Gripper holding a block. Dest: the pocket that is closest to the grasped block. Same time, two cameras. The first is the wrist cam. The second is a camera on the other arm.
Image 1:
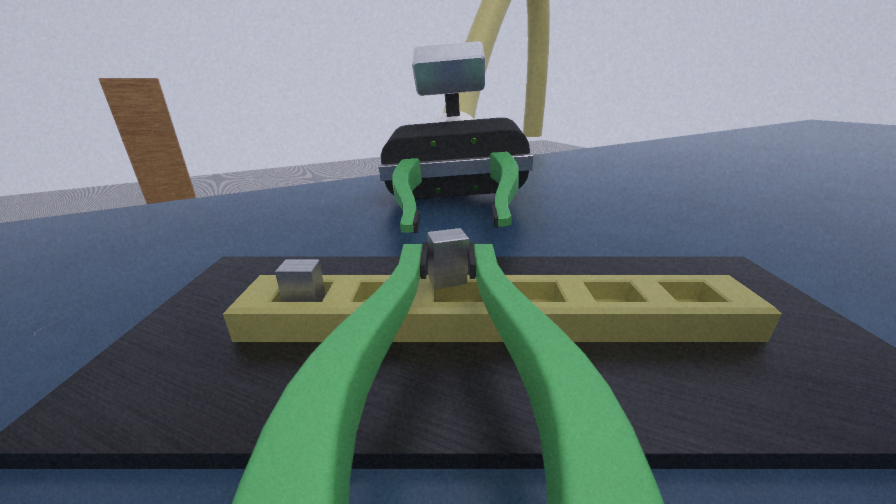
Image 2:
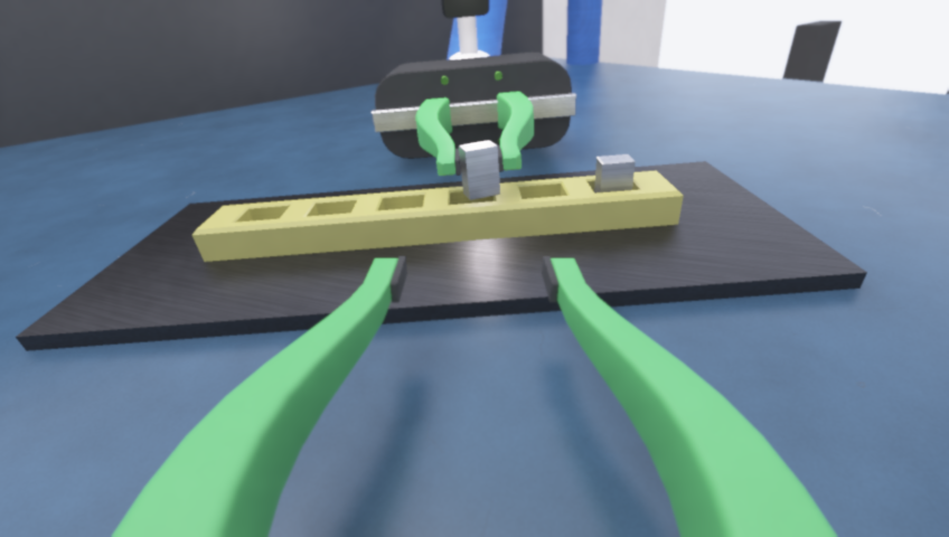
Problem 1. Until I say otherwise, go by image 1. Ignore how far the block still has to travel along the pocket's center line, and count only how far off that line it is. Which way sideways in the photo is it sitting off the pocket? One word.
left
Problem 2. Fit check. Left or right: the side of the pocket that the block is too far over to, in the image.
Left
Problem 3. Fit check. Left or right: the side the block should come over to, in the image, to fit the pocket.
Right
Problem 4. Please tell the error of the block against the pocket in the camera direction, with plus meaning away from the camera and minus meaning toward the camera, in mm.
+4.2 mm
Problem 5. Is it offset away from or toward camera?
Away
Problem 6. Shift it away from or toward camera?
Toward
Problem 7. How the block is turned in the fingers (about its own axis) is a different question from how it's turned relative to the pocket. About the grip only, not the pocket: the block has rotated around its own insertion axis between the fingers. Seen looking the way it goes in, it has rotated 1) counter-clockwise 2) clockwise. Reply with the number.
1
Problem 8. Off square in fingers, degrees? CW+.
-17°
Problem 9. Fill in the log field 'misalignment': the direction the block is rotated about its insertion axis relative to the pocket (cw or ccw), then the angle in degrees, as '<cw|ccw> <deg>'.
ccw 17
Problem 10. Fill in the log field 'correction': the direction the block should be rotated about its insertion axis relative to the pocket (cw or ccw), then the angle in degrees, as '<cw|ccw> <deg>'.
cw 17
